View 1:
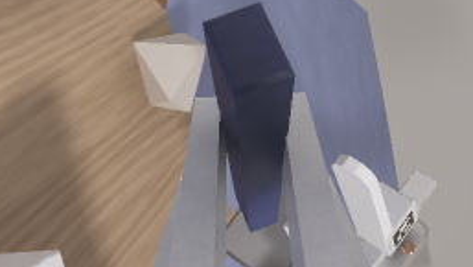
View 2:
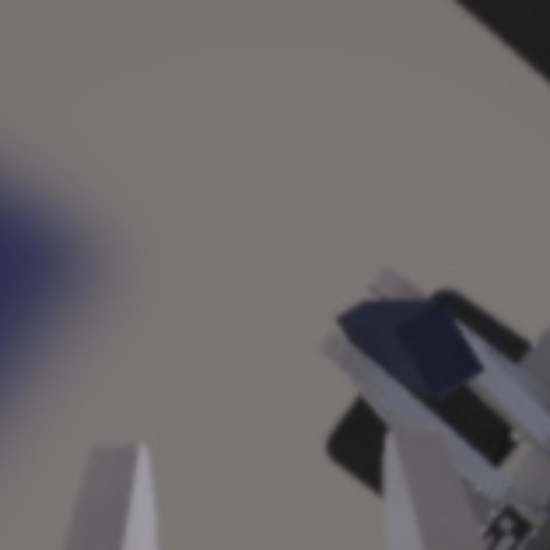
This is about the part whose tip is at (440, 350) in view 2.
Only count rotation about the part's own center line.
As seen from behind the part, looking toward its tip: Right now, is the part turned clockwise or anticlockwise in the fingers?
anticlockwise
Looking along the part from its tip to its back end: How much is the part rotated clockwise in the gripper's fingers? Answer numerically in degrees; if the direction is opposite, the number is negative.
19
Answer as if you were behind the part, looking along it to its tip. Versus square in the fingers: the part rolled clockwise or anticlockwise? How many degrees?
anticlockwise, 19 deg
